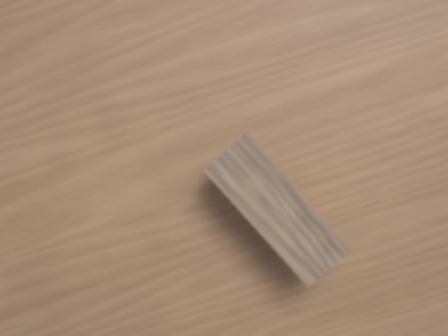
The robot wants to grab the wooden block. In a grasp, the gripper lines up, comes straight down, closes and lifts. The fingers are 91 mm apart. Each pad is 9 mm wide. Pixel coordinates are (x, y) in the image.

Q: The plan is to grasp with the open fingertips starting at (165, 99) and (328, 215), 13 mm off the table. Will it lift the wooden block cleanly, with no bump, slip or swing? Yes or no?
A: No
